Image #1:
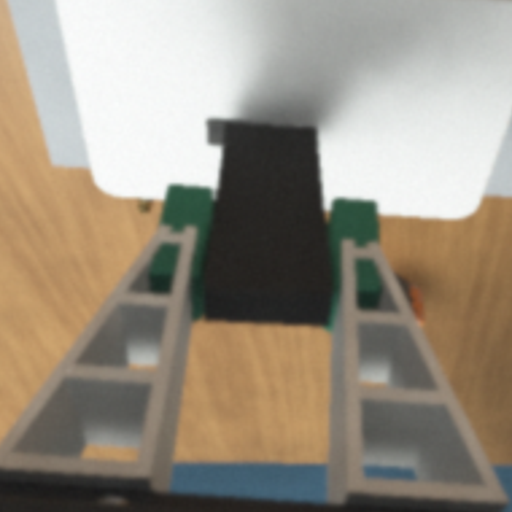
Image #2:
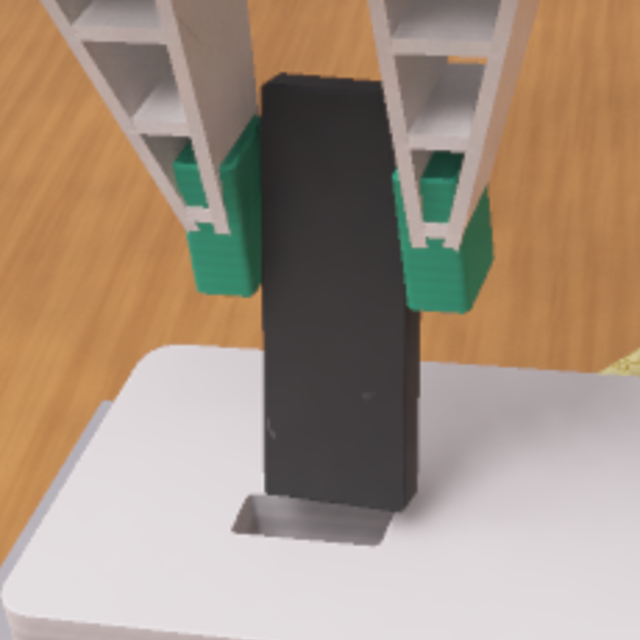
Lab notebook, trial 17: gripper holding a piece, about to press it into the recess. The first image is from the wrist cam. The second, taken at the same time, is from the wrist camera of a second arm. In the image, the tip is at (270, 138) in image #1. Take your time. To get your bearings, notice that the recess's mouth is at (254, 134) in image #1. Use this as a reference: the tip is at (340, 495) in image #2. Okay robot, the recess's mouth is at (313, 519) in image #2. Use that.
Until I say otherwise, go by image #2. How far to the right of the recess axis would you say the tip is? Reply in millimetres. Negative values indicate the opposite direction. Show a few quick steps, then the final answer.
Tip at (340, 495), recess at (313, 519)
Gap along the axis ≈ 3.2 mm
Pushed straight in, it lands at (343, 511)
Its miss has a component of 31.2 px to the right
Scale that way ≈ 6.61 px/mm
Offset = 31.2 / 6.61 = 4.7 mm
So: 4.7
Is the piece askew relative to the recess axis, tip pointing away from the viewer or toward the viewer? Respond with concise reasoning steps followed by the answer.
If it were straight, the piece would be seen about 52° from end-on
It's seen about 66° from end-on
Its rear end leans 66 - 52 = 14° away from the viewer, so its tip points toward the viewer
So: toward
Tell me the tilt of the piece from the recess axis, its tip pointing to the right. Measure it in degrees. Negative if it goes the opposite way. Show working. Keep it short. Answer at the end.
Tip at (340, 495)
50 mm back along its center line: (342, 174)
If it were straight, that would be at (297, 212)
The difference has a component of 52.0 px to the right
At about 7.16 px/mm, that's 52.0 / 7.16 = 7.3 mm
Its rear end leans asin(7.3 / 50) = 8° that way, so its tip points to the left
So: -8
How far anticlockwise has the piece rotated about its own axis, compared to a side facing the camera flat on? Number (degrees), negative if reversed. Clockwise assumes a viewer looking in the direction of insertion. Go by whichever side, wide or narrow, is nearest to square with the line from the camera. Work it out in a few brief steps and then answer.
Across its tip, its midline runs from (274, 486) to (407, 504)
Square to the camera, that would run from (270, 495) to (410, 495)
So it's rolled about 18° clockwise
So: -18
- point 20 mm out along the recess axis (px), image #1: (247, 194)
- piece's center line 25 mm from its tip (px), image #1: (269, 192)
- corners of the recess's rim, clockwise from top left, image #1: (205, 116), (304, 123), (301, 152), (206, 145)
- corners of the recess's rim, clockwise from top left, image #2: (248, 492), (397, 505), (380, 547), (228, 532)
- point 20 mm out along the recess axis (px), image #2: (295, 413)
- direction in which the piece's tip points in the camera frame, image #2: [-0.02, 0.93, 0.36]
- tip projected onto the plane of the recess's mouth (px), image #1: (271, 128)
